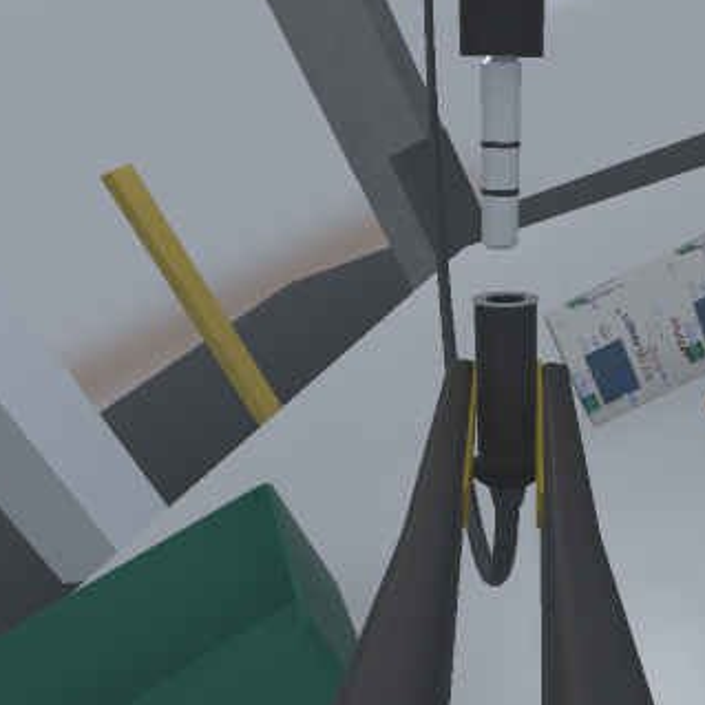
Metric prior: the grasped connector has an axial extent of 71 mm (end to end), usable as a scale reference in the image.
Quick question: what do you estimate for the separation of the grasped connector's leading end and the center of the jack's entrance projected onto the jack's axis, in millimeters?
9.0 mm
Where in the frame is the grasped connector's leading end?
[499, 247]
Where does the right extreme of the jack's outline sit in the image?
[525, 298]
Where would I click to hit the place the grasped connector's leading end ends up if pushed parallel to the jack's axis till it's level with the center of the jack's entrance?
[500, 298]
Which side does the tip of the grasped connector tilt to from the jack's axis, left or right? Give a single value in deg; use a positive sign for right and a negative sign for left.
-1.4
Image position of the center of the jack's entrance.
[505, 298]
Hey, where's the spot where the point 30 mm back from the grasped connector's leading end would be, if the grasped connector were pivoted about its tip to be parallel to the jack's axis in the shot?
[496, 56]
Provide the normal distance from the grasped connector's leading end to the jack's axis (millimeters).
1.0 mm
